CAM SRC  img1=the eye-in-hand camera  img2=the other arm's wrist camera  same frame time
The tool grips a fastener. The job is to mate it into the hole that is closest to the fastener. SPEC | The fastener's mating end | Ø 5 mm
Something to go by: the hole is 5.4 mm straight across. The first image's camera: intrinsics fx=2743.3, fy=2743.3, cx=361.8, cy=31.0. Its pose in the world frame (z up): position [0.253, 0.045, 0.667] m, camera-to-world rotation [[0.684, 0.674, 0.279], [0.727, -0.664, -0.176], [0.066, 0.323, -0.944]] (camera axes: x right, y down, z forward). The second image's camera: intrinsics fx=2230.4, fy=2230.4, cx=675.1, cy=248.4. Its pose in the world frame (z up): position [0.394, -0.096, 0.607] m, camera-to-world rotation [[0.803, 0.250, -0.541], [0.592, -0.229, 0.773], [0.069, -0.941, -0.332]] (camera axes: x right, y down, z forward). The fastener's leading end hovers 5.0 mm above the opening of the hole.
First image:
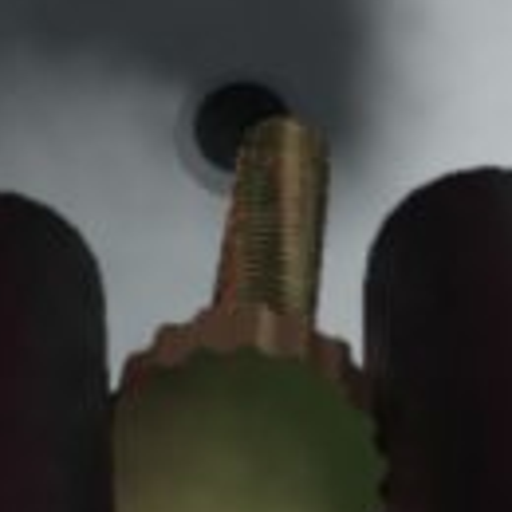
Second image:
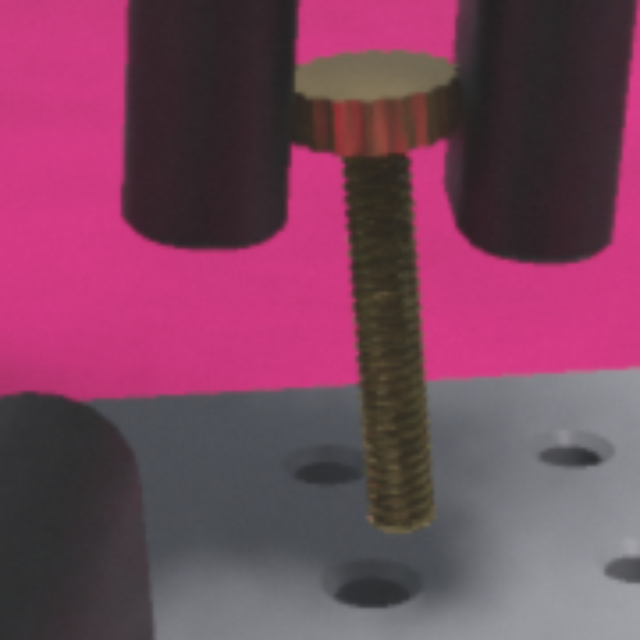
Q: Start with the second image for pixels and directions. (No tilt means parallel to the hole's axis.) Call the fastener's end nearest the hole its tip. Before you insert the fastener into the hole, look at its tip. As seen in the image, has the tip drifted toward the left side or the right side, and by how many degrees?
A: The right side, 5 degrees

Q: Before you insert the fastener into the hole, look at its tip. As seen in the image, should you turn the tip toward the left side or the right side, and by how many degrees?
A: The left side, 5 degrees

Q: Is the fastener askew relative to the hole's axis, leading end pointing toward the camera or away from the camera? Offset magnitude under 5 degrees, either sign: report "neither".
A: neither

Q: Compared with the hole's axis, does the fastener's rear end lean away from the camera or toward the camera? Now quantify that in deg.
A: toward, 1 degree

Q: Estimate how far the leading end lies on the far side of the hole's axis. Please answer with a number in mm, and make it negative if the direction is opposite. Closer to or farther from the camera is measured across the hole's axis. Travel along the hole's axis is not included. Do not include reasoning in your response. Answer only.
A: 1
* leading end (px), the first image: [285, 159]
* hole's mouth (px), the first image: [243, 135]
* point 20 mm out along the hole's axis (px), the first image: [254, 287]
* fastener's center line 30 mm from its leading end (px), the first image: [246, 433]
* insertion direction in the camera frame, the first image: [-0.07, -0.32, 0.94]
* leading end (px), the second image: [402, 518]
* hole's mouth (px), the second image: [372, 583]
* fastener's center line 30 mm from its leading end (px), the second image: [373, 126]
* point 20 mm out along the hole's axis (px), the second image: [379, 328]
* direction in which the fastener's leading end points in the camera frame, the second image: [0.02, 0.93, 0.36]
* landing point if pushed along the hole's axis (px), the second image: [400, 579]
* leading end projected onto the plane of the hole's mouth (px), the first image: [281, 125]

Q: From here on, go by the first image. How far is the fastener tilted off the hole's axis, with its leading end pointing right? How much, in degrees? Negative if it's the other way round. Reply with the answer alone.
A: 5

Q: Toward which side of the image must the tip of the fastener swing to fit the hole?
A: Left
